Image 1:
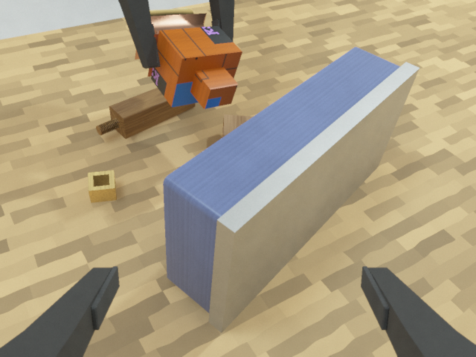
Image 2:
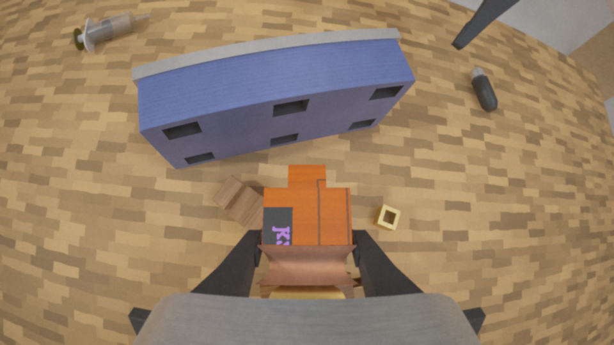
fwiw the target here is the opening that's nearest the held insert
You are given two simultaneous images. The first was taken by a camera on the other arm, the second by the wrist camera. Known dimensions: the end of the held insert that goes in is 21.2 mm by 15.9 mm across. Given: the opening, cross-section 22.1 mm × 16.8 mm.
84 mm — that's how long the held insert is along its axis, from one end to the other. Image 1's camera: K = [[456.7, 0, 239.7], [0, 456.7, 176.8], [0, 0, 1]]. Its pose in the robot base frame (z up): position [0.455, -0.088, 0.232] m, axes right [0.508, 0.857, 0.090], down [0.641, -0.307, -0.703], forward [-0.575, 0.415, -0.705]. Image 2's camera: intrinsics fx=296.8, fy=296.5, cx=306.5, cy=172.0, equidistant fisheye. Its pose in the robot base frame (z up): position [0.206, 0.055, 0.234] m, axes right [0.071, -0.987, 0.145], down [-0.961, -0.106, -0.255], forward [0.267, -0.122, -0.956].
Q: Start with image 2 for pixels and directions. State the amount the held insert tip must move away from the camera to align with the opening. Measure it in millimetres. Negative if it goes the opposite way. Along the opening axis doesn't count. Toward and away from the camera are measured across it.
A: -3.8
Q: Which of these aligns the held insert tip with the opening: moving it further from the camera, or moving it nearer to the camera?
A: Nearer
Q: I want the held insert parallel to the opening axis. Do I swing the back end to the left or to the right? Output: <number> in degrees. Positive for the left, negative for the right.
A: -14
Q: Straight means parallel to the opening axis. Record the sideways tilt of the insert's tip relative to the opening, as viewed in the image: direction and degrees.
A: Right, 14°
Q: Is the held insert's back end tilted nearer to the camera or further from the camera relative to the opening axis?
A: Nearer
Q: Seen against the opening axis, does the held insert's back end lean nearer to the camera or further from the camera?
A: Nearer
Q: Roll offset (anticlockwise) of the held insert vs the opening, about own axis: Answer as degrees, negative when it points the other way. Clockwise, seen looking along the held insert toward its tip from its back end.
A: 7
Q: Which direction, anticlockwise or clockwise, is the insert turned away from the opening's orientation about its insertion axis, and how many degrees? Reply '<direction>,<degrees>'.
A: anticlockwise,7
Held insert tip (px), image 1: (221, 96)
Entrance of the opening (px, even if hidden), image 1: (273, 120)
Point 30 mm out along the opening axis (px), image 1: (233, 98)
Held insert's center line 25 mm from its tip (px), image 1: (201, 72)
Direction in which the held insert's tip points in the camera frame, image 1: [0.54, 0.71, -0.46]
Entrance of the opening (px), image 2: (290, 108)
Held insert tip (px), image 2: (307, 169)
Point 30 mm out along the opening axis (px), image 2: (303, 152)
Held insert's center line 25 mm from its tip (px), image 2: (307, 210)
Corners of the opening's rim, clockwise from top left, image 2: (273, 105), (309, 98), (305, 111), (272, 117)
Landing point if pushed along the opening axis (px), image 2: (290, 110)
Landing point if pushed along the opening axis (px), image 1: (271, 126)
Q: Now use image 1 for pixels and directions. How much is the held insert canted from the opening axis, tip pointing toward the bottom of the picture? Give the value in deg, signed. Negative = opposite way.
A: 16
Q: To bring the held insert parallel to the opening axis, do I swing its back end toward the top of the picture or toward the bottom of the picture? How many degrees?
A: 16 deg down
